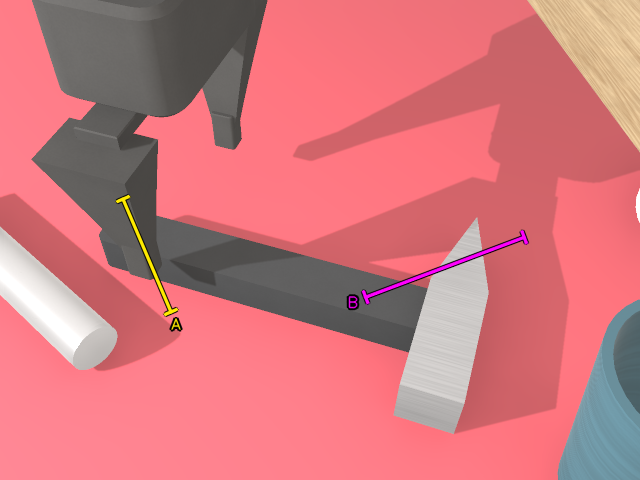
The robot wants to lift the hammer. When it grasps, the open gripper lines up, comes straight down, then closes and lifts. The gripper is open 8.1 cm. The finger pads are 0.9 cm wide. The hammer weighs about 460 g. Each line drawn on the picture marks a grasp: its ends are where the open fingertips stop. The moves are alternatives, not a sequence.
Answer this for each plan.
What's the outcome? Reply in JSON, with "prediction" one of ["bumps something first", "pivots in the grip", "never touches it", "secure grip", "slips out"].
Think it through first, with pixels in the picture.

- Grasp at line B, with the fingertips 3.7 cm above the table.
Open fingertips: (365, 297) and (524, 237)
Way in: clear.
Between the pads: nothing. They close 1.1 cm short of it.
Answer: {"prediction": "never touches it"}

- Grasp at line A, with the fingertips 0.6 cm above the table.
Open fingertips: (122, 199) and (170, 311)
Way in: clear.
The fingers overlap it by 1.4 cm from their tips.
Width at the pads: 3.9 cm
Once gripped, the pads press on it about 15° from head-on.
Weight: about 460 g
Center of mass: (428, 325), 14.4 cm horizontally from the middle of where it's gripped
That's more twist than the pads can resist.
Answer: {"prediction": "pivots in the grip"}
